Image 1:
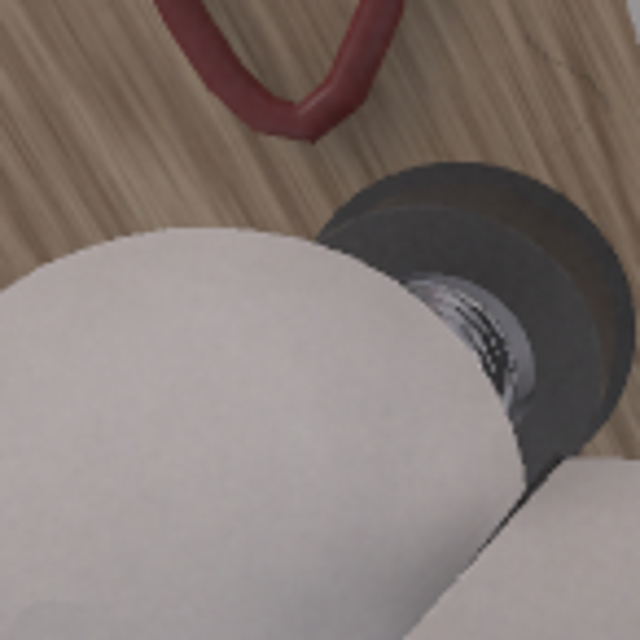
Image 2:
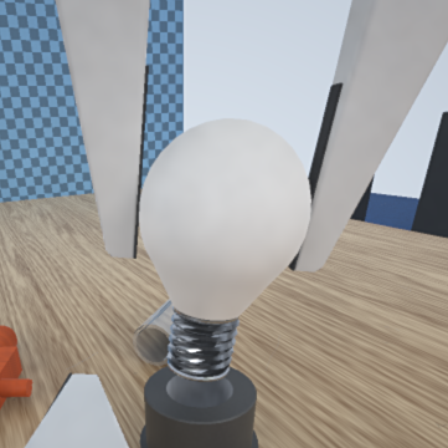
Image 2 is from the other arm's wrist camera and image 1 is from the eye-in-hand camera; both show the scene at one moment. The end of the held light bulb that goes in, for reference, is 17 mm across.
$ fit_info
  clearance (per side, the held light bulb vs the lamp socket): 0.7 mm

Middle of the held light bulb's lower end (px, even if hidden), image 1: (424, 368)
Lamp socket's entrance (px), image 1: (434, 370)
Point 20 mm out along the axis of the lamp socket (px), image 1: (385, 430)
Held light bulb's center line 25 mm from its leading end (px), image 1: (311, 455)
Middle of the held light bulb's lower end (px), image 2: (197, 366)
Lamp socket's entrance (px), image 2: (199, 387)
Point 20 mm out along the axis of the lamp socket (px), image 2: (201, 322)
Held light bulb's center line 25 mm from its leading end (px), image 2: (212, 274)
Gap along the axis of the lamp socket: 8.3 mm
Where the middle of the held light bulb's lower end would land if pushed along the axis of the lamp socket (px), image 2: (196, 392)
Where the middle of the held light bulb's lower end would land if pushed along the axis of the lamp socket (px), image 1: (442, 347)

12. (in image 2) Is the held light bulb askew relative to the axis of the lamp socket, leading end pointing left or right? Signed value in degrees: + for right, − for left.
-7

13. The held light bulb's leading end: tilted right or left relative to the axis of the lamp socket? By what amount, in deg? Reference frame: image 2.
7° left

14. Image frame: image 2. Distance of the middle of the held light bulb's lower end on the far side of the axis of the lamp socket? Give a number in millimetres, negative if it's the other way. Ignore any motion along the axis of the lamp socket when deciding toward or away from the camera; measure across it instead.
-2.3

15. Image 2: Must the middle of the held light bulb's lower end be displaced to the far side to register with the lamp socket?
Yes

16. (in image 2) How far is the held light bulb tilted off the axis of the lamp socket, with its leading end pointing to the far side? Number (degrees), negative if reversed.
-1

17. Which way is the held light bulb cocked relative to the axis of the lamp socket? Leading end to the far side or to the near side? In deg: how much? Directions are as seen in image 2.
1° to the near side

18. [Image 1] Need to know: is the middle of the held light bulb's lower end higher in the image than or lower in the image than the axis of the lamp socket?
Higher

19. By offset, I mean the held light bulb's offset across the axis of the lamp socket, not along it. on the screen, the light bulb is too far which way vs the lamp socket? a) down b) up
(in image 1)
b

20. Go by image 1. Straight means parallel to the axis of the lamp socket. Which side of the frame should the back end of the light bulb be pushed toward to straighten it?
Right

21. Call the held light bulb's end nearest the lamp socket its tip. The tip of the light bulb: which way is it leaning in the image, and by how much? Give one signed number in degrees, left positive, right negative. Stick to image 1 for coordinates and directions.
-7°
